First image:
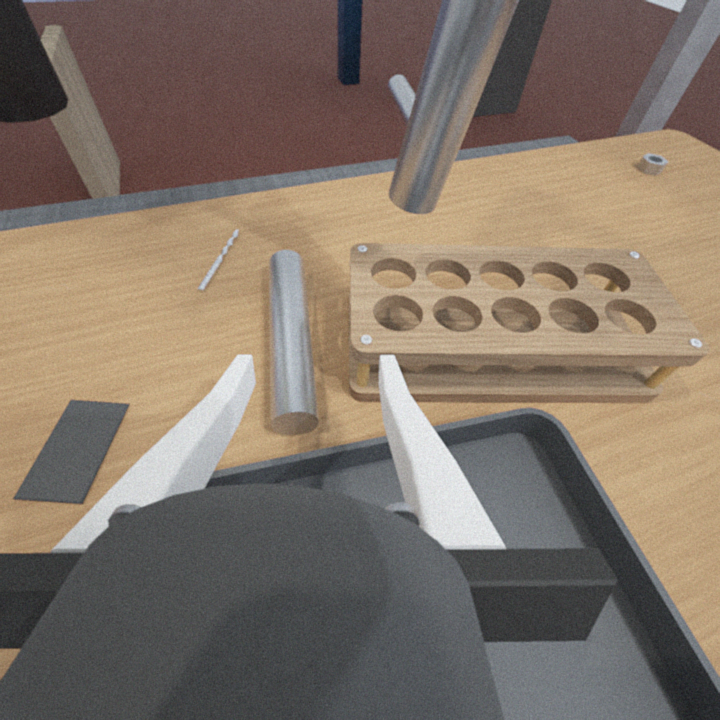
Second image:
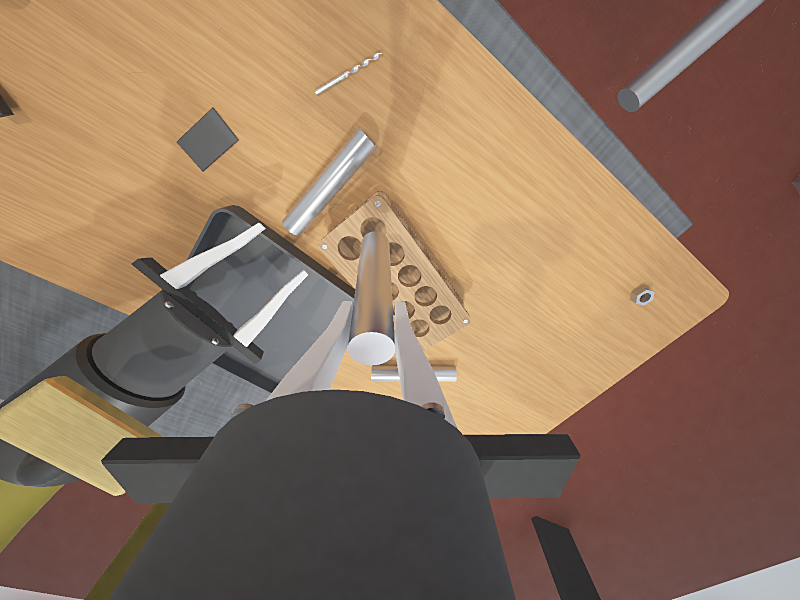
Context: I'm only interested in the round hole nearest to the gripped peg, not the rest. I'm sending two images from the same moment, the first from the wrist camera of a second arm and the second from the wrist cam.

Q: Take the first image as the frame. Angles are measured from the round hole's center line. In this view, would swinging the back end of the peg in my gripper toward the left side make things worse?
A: No
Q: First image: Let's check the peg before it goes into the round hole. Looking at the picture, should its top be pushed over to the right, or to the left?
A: Left
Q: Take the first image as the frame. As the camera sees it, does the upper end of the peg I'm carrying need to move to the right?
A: No
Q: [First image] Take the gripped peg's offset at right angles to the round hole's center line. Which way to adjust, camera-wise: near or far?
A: Near.
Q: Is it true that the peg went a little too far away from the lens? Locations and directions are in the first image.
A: Yes
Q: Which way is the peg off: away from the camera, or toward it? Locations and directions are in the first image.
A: away
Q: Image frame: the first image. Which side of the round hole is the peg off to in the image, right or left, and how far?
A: Right, 3.0 mm
